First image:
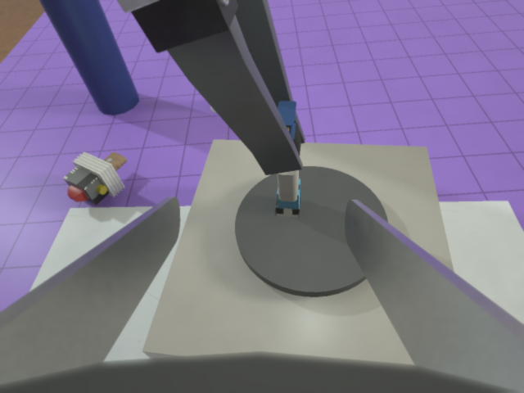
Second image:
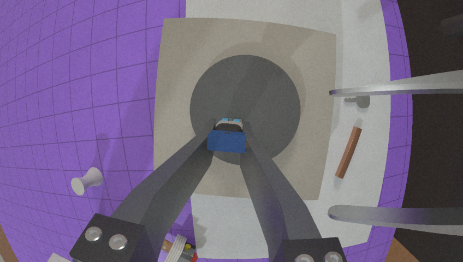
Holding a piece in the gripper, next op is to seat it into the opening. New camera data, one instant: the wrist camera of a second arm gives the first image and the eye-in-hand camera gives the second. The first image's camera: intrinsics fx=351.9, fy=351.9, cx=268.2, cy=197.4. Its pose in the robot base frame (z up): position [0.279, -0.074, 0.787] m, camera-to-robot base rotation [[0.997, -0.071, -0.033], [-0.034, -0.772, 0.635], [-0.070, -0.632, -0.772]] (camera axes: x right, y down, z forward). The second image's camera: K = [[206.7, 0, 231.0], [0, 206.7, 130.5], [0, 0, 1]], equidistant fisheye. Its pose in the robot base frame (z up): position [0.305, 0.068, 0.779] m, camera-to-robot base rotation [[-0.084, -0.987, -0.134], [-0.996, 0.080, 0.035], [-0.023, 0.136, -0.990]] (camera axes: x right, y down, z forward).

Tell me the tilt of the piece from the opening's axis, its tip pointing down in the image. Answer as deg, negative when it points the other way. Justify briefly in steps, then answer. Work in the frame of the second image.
Tip at x=230, y=126
50 mm back along its center line: x=228, y=135
If it were straight, that would be at x=228, y=135
The difference has a component of 0.0 px up in the image
At about 1.59 px/mm, that's 0.0 / 1.59 = 0.0 mm
Its rear end leans asin(0.0 / 50) = 0° that way
So: 0
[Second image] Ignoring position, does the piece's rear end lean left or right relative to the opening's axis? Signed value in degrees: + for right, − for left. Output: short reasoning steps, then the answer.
Tip at x=230, y=126
50 mm back along its center line: x=228, y=135
If it were straight, that would be at x=228, y=135
The difference has a component of 0.0 px left
At about 1.61 px/mm, that's 0.0 / 1.61 = 0.0 mm
Its rear end leans asin(0.0 / 50) = 0° that way
So: 0
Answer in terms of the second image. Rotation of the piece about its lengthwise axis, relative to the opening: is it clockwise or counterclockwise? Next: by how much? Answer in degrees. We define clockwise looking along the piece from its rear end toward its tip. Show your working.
Across its tip, its midline runs from x=222, y=126 to x=238, y=127
Matched to the opening, that would run from x=222, y=126 to x=238, y=127
So it's rolled about 0°
So: 0 degrees
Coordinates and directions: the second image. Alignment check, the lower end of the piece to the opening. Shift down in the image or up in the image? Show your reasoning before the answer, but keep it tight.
Tip at x=230, y=126, opening at x=232, y=127
Gap along the axis ≈ 4.1 mm
Pushed straight in, it lands at x=230, y=126
Its miss has a component of 1.4 px up in the image
Scale that way ≈ 1.13 px/mm
Offset = 1.4 / 1.13 = 1.2 mm
So: down
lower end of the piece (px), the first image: x=289, y=200
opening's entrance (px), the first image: x=287, y=207
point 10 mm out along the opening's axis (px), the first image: x=287, y=197
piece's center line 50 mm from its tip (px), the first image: x=287, y=145
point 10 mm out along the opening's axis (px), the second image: x=232, y=128
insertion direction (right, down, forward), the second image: [0.02, -0.14, 0.99]
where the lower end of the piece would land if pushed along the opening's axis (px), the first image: x=289, y=204
